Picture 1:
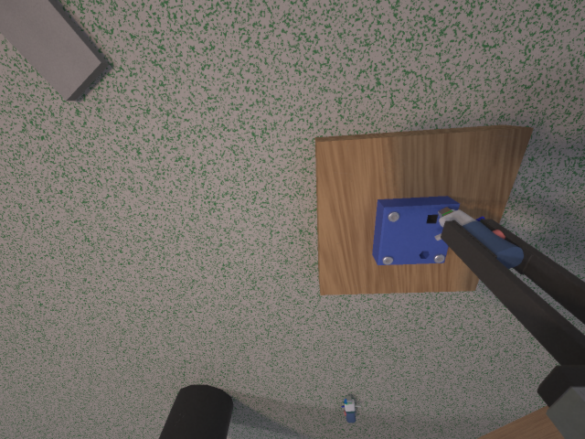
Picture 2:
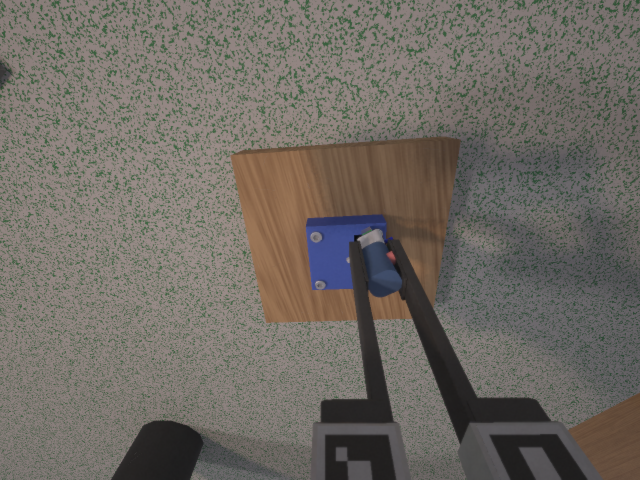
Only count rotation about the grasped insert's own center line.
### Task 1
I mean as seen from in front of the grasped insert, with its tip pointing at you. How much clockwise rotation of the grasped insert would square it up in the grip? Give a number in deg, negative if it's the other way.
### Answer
-27
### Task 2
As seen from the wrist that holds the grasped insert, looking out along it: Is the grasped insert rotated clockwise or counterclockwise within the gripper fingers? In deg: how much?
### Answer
Counterclockwise, 27°
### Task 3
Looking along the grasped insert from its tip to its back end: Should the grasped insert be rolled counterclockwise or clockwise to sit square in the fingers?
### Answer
Counterclockwise
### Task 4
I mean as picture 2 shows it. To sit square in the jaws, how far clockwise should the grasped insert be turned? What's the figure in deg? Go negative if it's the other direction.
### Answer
+27
